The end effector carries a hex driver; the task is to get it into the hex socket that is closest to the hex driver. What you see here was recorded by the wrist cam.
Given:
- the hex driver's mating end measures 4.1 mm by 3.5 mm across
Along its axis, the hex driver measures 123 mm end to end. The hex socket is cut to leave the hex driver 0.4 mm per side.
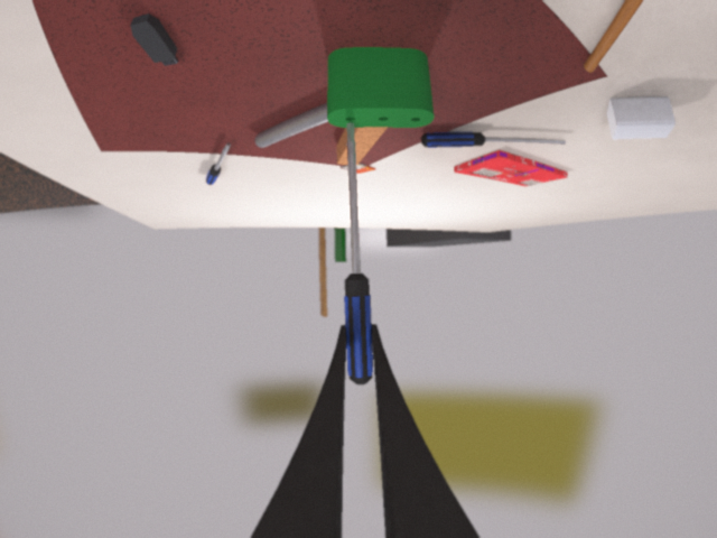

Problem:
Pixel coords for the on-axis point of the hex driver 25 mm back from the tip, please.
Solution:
(352, 173)
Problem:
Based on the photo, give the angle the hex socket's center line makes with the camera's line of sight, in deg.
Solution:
65
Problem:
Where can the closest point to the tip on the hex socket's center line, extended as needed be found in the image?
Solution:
(350, 122)
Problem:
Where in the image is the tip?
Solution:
(350, 124)
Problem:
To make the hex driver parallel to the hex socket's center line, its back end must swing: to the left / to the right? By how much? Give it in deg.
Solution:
1 degree left
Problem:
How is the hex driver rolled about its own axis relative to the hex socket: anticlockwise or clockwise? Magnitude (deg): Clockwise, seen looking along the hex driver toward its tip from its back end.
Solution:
Can't tell exactly from this view: somewhere between 34 degrees clockwise and 28 degrees anticlockwise. I'd look again from closer, or from another side.
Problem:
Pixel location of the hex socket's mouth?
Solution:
(350, 119)
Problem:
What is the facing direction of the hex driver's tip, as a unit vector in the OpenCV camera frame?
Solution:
[-0.04, -1.00, -0.02]
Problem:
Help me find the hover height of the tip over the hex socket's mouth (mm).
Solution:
1.5
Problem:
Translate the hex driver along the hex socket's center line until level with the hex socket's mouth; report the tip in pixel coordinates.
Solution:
(350, 121)
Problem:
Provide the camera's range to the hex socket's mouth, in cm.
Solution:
16.3 cm
